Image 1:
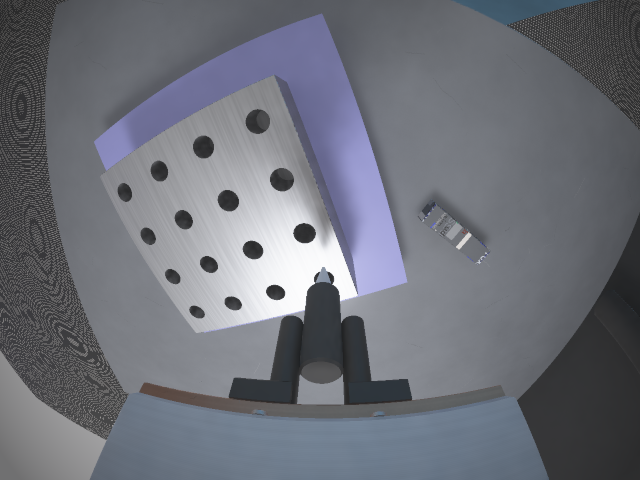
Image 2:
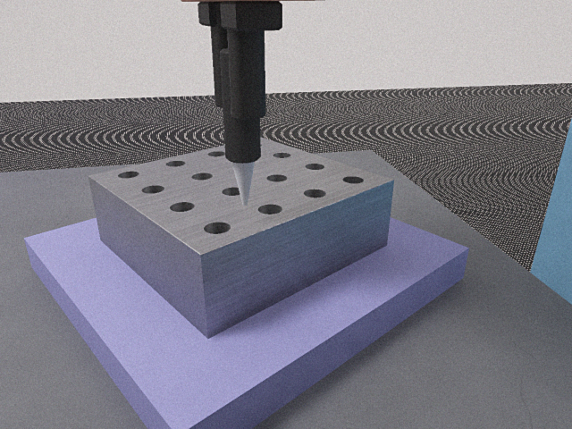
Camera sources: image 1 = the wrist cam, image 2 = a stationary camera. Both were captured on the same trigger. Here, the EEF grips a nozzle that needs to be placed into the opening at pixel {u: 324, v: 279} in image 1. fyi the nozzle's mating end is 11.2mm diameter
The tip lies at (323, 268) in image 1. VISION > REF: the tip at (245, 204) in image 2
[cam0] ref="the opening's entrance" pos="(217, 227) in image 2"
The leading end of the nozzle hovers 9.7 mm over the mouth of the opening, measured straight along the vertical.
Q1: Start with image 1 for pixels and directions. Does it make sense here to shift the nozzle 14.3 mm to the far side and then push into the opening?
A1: Yes. It's already straight, so go ahead.
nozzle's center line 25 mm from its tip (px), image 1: (323, 296)
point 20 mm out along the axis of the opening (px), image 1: (323, 299)
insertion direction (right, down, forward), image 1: [0.02, -0.45, 0.89]
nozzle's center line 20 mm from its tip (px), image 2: (243, 165)
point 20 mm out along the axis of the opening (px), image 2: (214, 189)
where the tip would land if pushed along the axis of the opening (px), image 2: (245, 222)
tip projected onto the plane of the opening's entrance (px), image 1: (323, 259)
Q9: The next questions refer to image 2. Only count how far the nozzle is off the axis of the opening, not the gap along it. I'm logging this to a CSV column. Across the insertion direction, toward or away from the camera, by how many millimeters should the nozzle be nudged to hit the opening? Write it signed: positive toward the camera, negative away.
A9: 3.8
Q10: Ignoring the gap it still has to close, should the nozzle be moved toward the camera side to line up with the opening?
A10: Yes
